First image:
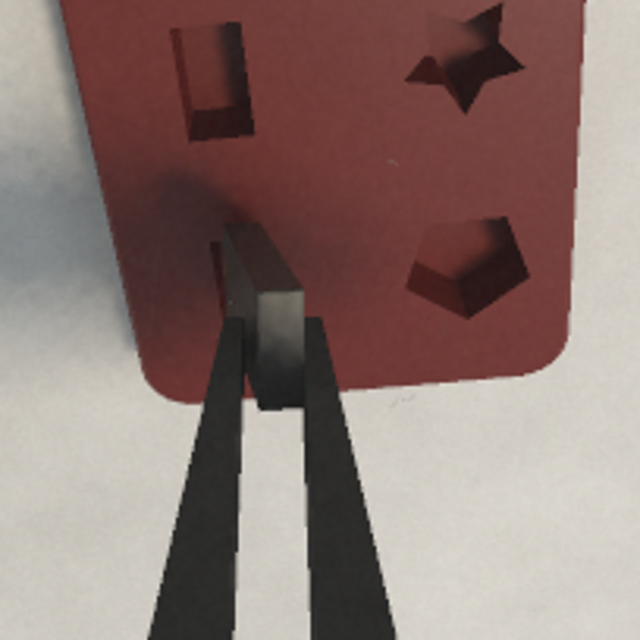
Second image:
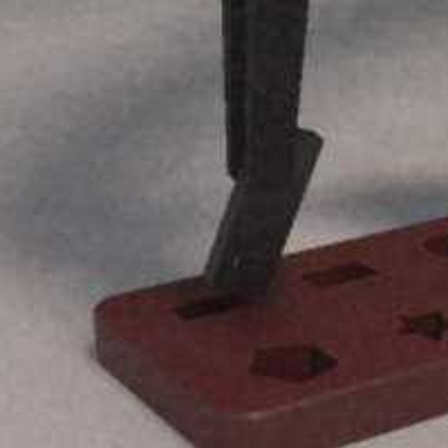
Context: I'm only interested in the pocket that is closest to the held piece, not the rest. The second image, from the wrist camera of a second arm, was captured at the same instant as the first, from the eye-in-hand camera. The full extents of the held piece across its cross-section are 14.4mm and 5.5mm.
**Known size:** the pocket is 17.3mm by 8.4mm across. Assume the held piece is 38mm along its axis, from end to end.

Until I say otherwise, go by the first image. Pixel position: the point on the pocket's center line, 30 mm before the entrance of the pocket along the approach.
x=240, y=415

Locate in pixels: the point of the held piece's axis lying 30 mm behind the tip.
x=271, y=329

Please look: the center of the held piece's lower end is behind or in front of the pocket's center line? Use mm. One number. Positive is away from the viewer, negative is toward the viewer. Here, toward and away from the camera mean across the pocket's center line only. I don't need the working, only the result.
-6

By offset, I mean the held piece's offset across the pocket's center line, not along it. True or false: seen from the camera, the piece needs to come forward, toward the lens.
False

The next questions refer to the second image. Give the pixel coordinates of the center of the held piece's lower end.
x=233, y=286

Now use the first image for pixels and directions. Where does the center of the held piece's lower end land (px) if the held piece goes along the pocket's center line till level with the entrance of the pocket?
x=242, y=256

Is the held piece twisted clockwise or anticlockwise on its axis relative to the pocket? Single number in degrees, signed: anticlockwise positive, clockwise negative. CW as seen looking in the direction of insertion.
-6

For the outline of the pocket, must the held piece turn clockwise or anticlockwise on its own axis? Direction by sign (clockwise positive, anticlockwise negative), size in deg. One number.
-6

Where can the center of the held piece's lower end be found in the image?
x=242, y=269

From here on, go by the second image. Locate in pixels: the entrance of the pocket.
x=211, y=306

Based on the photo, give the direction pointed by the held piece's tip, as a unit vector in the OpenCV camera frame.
[-0.33, 0.86, 0.39]

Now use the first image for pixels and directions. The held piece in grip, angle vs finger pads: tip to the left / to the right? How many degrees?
left, 8 deg

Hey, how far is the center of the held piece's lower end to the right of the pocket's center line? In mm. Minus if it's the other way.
0

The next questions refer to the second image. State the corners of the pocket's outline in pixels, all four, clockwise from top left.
x=168, y=308, x=235, y=292, x=254, y=304, x=185, y=321

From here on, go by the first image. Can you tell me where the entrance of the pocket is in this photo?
x=244, y=287

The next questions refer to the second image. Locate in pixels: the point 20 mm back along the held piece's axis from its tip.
x=263, y=206

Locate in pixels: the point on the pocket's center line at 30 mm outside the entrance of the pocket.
x=206, y=178

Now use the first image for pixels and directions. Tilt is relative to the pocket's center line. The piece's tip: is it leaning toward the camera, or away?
away

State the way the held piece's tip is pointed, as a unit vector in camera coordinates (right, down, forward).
[-0.12, -0.24, 0.96]

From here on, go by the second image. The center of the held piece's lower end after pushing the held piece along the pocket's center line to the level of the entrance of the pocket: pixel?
x=234, y=301
